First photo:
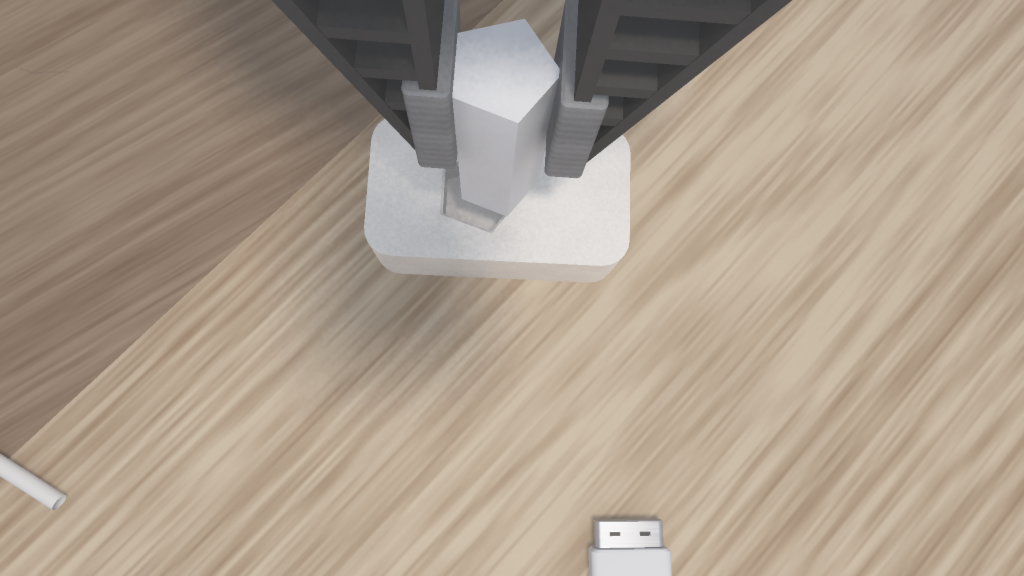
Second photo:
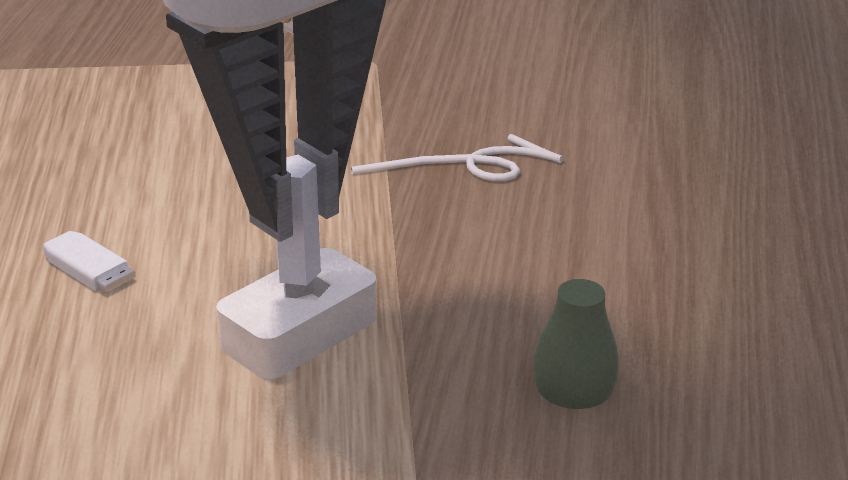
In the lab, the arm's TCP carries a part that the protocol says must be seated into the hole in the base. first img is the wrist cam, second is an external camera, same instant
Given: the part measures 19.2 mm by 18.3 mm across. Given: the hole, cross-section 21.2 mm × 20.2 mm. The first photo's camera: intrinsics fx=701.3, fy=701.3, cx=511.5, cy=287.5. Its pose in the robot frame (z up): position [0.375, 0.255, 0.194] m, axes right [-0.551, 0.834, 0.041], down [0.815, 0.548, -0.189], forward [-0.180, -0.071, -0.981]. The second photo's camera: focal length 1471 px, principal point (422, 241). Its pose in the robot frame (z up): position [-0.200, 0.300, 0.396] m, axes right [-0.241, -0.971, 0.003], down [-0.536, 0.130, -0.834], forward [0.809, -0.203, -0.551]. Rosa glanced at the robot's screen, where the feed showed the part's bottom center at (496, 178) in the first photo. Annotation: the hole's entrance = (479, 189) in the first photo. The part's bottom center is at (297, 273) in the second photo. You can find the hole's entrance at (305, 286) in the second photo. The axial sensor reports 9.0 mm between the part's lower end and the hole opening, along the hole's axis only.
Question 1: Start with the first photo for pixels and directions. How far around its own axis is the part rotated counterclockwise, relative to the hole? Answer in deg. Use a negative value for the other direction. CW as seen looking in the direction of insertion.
-1.2
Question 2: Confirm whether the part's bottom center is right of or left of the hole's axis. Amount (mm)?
4 mm right
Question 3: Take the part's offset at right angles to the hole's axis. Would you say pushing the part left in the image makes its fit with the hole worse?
No
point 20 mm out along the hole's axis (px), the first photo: (478, 161)
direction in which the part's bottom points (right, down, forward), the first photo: [-0.04, 0.19, 0.98]
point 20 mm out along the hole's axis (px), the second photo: (304, 248)
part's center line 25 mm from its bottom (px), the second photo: (295, 225)
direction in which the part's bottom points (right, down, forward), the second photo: [0.00, 0.83, 0.55]
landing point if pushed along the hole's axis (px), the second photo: (298, 290)
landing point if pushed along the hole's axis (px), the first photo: (496, 190)
